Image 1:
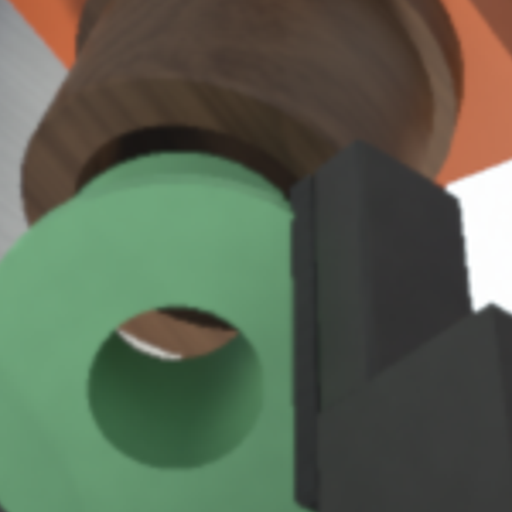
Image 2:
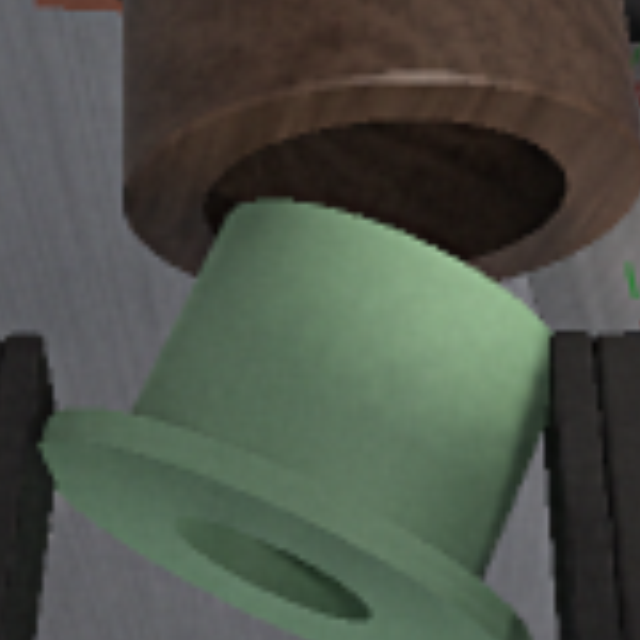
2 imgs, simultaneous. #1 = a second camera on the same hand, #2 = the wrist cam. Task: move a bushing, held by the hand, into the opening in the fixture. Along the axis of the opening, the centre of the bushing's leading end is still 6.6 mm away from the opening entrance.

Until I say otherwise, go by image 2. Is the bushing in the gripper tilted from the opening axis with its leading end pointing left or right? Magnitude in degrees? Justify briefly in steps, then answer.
Leading end at (393, 299)
10 mm back along its center line: (328, 444)
If it were straight, that would be at (404, 456)
The difference has a component of 75.9 px left
At about 16.6 px/mm, that's 75.9 / 16.6 = 4.6 mm
Its tail end leans asin(4.6 / 10) = 27° that way, so its leading end points right
So: 27 degrees right
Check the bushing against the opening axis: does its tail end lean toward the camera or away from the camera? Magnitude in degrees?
1 degree away
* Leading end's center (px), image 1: (179, 285)
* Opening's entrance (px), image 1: (202, 231)
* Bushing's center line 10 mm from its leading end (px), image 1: (177, 339)
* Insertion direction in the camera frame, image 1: [0.25, -0.53, 0.81]
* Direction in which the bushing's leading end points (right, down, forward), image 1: [-0.04, -0.20, 0.98]
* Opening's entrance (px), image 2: (385, 202)
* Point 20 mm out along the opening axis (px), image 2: (408, 512)
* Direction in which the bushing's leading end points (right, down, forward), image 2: [0.40, -0.79, 0.47]
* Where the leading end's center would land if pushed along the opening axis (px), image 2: (386, 202)
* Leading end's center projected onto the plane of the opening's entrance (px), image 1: (201, 231)
